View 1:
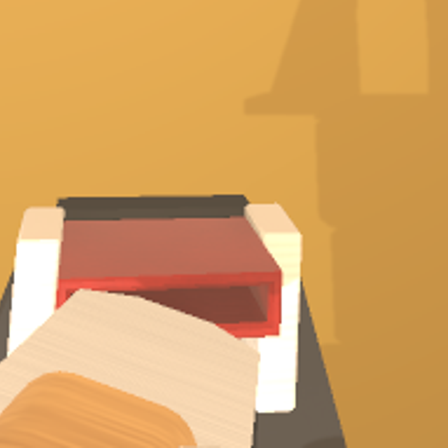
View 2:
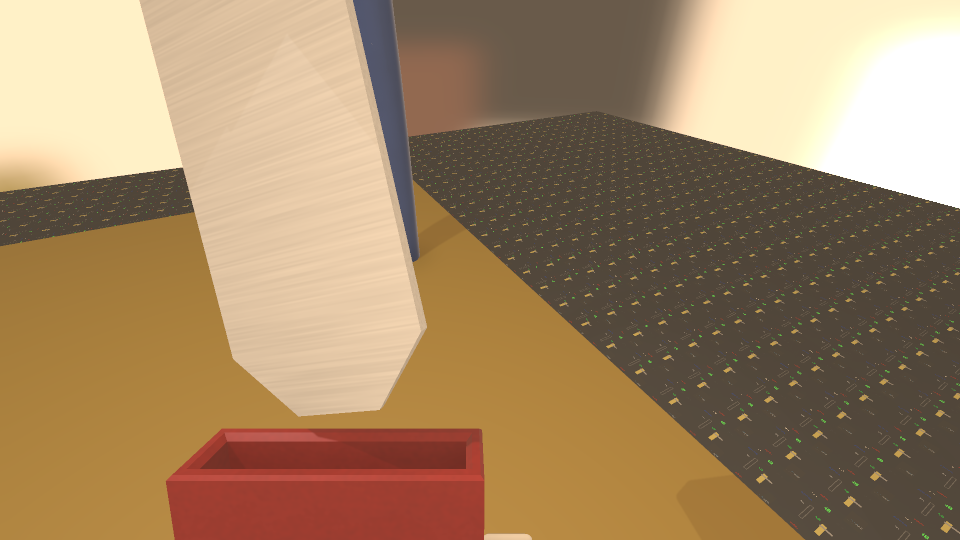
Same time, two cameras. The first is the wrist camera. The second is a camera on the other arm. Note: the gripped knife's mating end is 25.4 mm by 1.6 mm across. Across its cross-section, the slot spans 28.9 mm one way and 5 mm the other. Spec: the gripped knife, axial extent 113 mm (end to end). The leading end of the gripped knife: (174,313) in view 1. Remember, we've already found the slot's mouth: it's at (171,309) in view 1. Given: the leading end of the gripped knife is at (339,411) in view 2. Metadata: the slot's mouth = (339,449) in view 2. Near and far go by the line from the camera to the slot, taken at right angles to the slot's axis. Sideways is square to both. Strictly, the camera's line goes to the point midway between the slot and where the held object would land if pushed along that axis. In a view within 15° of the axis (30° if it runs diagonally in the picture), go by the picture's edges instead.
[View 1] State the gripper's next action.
Tilt the gripped knife's rear end 10° to the right and 10° away from the viewer, pivoting on its leading end. Roll it 16° anticlockwise, as seen from its rear end. Then slide it straight in.
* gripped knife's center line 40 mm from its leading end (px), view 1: (126,406)
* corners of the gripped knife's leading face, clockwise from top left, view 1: (138,296), (212,323), (210,329), (136,302)
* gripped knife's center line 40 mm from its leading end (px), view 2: (252,58)
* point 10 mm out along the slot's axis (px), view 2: (334,367)
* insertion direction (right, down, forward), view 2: [0.00, 0.99, 0.17]
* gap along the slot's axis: 4 mm
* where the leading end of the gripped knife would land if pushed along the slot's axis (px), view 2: (341,445)
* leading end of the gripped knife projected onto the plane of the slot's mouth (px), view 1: (171,303)
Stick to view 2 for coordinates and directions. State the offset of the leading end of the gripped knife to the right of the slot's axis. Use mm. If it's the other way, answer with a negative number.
0
